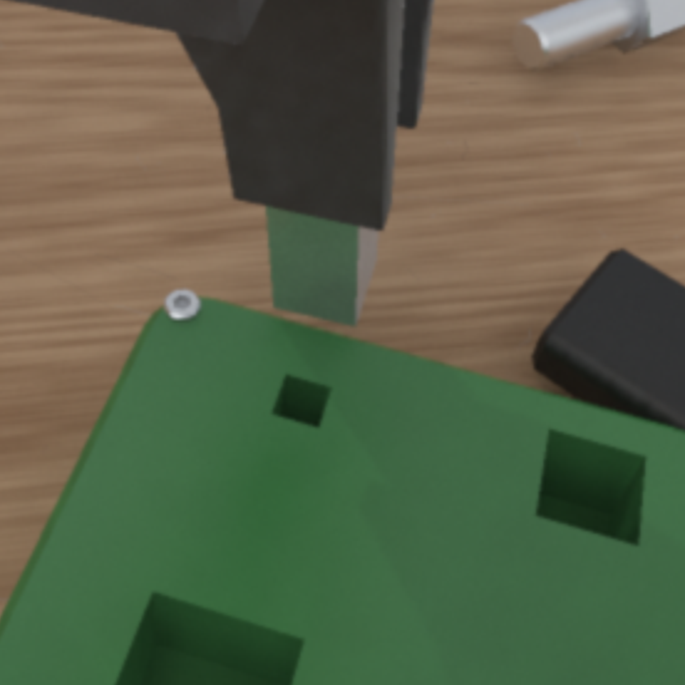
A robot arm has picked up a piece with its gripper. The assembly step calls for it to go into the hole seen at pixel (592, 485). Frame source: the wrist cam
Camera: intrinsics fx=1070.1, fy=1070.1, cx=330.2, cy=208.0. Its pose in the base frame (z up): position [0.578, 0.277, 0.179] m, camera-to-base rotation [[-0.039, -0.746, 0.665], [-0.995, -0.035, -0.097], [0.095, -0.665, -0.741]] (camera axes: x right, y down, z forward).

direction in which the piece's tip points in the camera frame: [0.00, 0.63, 0.78]
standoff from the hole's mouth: 3.4 mm
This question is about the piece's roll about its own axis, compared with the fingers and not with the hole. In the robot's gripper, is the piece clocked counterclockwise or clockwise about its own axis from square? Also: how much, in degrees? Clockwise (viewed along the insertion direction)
0 degrees
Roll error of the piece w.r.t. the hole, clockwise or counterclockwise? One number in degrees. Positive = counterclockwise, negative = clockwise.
0
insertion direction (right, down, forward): [-0.10, 0.67, 0.74]
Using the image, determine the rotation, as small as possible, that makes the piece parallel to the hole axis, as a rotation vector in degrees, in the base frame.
[6, 3, 0]
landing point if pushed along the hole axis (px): (324, 295)
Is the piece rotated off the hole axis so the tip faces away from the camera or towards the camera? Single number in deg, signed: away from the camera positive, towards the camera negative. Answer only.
5
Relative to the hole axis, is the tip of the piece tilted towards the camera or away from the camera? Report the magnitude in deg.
5 degrees away
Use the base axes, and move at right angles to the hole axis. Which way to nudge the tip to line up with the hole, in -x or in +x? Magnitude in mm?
36.6 mm -x
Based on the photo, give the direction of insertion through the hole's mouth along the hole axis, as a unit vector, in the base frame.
[0.00, 0.00, -1.00]
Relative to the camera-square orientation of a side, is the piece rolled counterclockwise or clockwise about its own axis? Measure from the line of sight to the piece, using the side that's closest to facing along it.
clockwise
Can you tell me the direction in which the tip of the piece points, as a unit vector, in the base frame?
[0.05, -0.10, -0.99]
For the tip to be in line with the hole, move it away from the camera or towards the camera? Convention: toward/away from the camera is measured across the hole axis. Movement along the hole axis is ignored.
towards
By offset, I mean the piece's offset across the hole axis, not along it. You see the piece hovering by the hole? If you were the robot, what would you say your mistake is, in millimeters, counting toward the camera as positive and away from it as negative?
-18.5 mm
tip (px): (325, 283)
